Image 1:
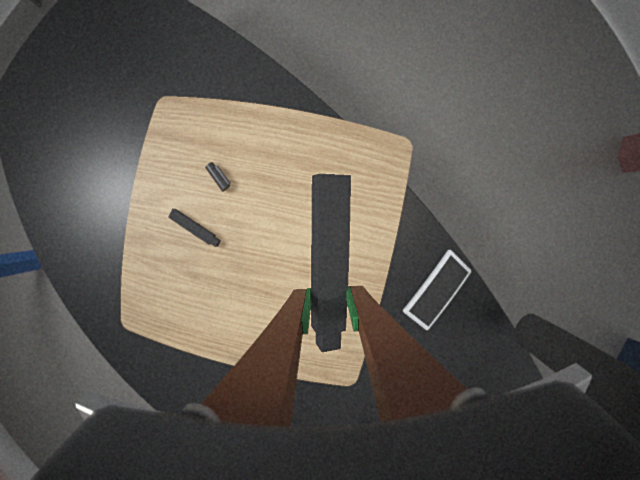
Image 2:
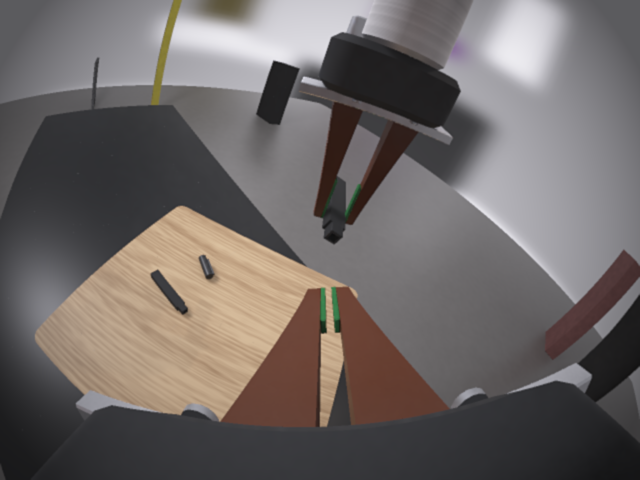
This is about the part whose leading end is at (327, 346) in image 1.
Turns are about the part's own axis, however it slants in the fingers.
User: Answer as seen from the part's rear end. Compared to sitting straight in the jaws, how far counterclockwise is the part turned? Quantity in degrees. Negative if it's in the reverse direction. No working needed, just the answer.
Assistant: 20
